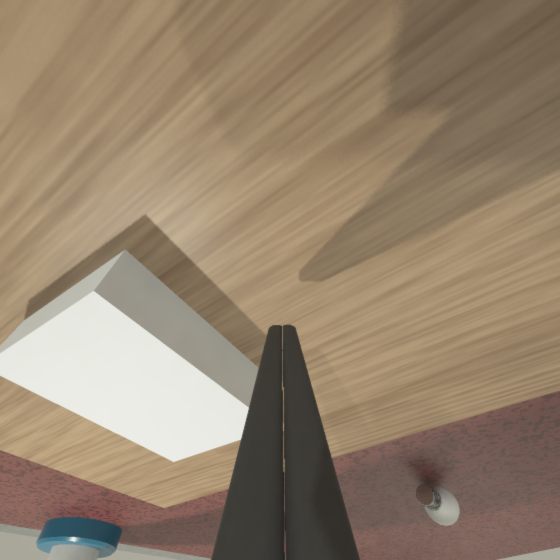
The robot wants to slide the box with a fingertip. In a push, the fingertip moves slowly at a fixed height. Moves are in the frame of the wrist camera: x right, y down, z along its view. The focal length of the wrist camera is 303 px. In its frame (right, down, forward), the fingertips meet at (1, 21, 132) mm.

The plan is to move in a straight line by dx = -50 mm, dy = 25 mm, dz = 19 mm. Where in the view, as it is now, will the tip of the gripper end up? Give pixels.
(181, 373)

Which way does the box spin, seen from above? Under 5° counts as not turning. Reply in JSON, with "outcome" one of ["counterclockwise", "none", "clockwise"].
{"outcome": "none"}

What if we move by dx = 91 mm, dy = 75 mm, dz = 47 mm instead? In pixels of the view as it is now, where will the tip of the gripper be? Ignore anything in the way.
(436, 444)
